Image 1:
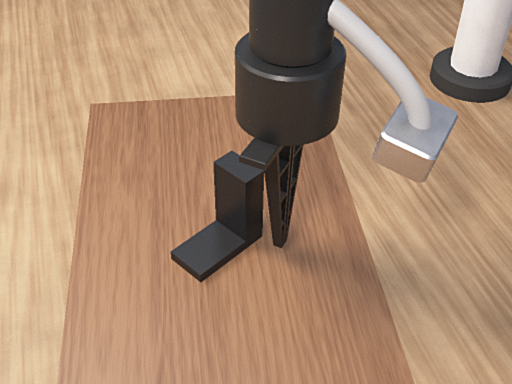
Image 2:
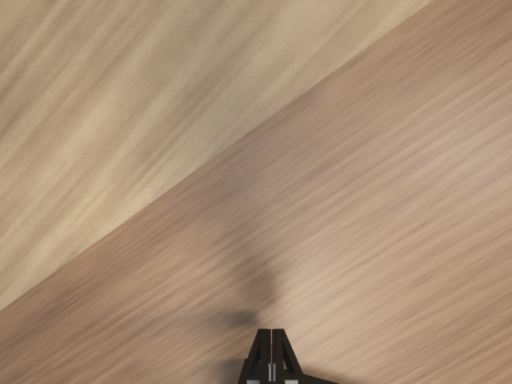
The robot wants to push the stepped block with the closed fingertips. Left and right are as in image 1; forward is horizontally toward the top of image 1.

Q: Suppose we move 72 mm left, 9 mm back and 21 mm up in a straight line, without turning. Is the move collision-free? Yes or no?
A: No
